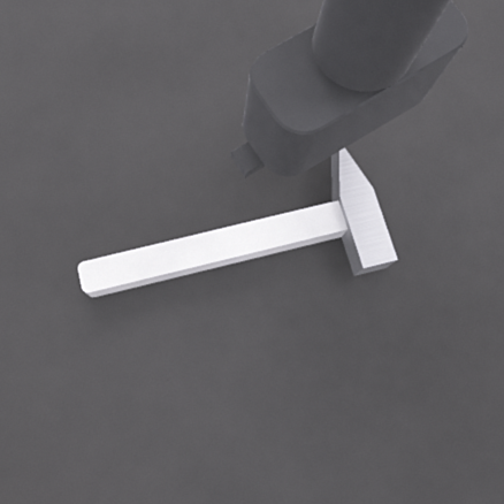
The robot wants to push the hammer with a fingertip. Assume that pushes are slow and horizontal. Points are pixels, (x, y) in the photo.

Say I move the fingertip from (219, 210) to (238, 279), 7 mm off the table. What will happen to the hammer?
It slides, and turns counterclockwise by about 25° (seen from above).

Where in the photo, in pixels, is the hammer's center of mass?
(341, 221)

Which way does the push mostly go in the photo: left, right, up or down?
down
